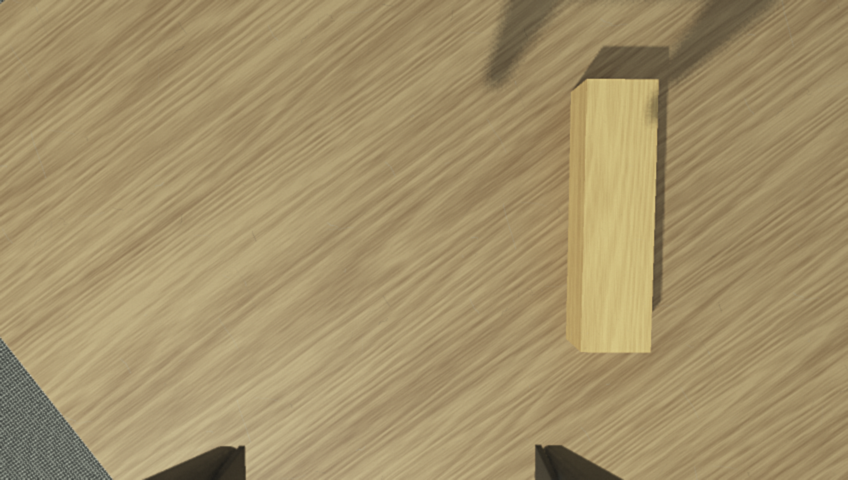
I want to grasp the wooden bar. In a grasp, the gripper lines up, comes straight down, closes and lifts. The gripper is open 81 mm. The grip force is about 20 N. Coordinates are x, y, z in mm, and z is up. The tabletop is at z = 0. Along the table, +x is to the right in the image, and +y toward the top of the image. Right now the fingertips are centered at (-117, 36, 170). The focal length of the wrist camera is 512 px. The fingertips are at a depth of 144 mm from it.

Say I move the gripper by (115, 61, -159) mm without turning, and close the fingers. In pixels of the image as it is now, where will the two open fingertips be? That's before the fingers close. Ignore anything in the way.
(535, 227) and (673, 226)

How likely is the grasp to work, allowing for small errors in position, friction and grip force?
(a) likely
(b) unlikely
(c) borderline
a
